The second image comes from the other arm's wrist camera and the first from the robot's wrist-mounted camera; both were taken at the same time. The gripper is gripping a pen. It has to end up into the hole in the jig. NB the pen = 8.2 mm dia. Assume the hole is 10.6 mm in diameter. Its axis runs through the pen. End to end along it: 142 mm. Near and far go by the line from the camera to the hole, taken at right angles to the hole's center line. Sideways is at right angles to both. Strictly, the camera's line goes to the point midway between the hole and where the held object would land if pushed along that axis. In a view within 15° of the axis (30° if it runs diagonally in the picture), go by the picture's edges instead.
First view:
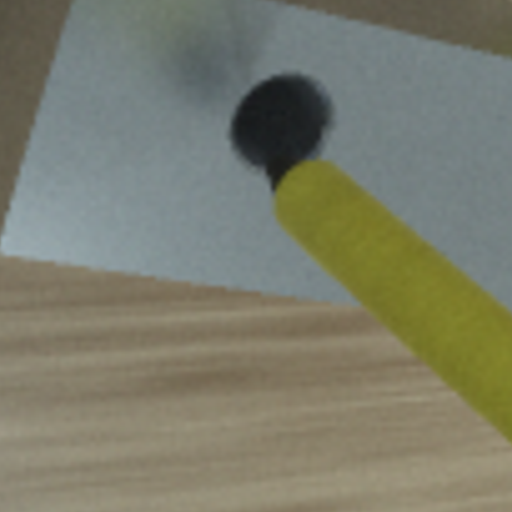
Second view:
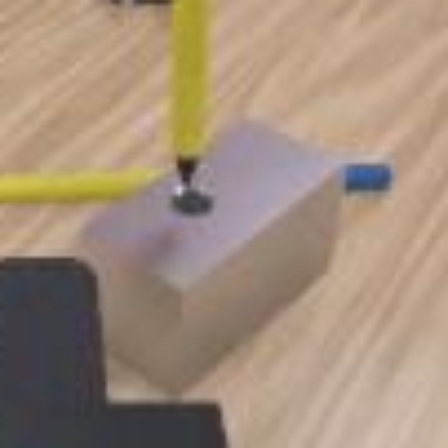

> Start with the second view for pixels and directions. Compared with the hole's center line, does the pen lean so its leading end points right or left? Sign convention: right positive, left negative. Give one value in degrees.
1
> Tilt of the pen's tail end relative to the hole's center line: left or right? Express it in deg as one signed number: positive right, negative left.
-1
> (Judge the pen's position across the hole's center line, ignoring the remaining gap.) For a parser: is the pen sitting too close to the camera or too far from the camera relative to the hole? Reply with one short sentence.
It is too close to the camera.
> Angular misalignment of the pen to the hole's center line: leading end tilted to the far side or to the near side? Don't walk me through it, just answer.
Near side
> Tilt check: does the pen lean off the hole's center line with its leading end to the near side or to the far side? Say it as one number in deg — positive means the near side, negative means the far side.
5
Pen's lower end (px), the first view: [265, 156]
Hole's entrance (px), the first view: [282, 126]
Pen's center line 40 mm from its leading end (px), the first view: [457, 328]
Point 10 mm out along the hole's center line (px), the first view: [316, 166]
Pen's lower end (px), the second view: [186, 189]
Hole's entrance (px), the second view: [191, 201]
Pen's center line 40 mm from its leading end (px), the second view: [190, 32]
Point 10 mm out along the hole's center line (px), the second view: [193, 168]
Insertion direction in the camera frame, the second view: [0.05, 0.77, 0.63]
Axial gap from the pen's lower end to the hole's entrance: 7 mm
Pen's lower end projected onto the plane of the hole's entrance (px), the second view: [185, 210]
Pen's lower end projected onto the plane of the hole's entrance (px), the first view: [244, 130]
